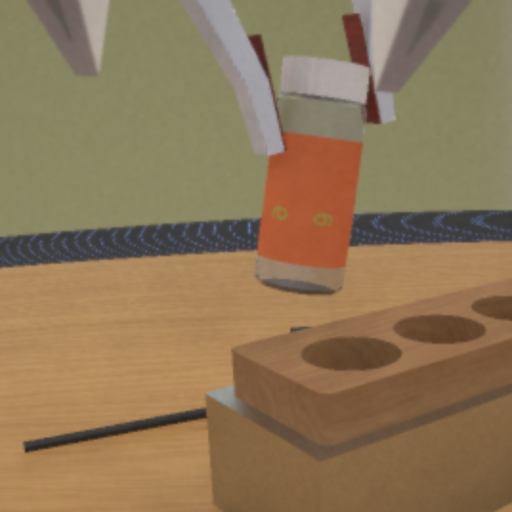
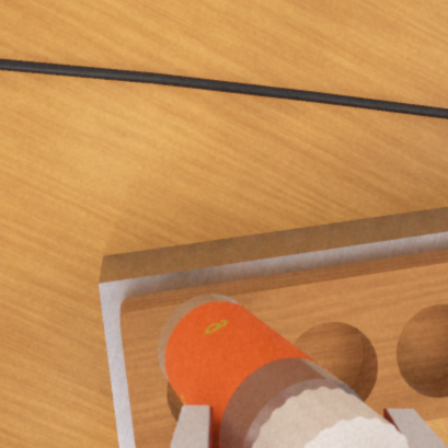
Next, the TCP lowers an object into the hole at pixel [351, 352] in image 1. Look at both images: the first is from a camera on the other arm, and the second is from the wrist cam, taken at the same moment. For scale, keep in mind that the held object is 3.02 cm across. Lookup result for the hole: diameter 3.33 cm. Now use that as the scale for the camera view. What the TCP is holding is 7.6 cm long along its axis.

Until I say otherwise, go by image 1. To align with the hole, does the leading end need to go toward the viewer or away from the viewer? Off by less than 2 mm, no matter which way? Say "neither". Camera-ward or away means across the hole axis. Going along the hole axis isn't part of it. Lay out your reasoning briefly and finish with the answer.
Image 1: leading end at [297, 286], hole at [351, 352]
Image 2: leading end at [204, 341], hole at [216, 390]
Let g be the gap along the axis, d the offset away from image 1's camera, and s the offset to the right in image 1
s ≈ -17.2 mm
In image 1 it looks 22.6 mm out along the axis: 0.94 g + 0.33 d + 0.01 s = 22.6
In image 2 it looks 1.6 mm across the axis (right is positive): 0.75 d + 0.66 s = 1.6
Solving: g = 18.2 mm, d = 17.3 mm
Answer: Toward
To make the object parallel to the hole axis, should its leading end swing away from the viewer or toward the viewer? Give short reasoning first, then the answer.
If it were straight, the object would be seen about 75° from end-on
It's seen about 80° from end-on
Its back end leans 80 - 75 = 5° away from the viewer, so its leading end points toward the viewer
Answer: Away
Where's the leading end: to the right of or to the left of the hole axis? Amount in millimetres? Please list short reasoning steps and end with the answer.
Leading end at [297, 286], hole at [351, 352]
Gap along the axis ≈ 18.2 mm
Pushed straight in, it lands at [299, 337]
Its miss has a component of 51.2 px to the left
Scale that way ≈ 2.97 px/mm
Offset = 51.2 / 2.97 = 17.2 mm
Answer: 17.2 mm left
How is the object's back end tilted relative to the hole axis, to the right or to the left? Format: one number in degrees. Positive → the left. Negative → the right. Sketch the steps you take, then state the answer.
Leading end at [297, 286]
50 mm back along its center line: [317, 140]
If it were straight, that would be at [290, 139]
The difference has a component of 26.8 px to the right
At about 3.05 px/mm, that's 26.8 / 3.05 = 8.8 mm
Its back end leans asin(8.8 / 50) = 10° that way, so its leading end points to the left
Answer: -10
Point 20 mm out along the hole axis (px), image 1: [350, 293]
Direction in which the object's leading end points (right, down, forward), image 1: [-0.11, 0.94, 0.31]
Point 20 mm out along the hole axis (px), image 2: [227, 420]
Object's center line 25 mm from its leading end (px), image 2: [237, 376]
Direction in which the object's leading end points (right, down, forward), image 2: [-0.32, -0.04, 0.95]
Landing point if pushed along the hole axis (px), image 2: [197, 321]
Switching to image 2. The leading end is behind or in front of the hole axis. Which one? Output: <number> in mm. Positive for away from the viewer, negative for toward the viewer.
-24.2
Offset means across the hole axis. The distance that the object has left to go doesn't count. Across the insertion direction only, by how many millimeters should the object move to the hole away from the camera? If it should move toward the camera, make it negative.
+24.2 mm
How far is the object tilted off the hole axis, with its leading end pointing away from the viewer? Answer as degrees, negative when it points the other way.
-4
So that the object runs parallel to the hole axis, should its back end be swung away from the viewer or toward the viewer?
Toward
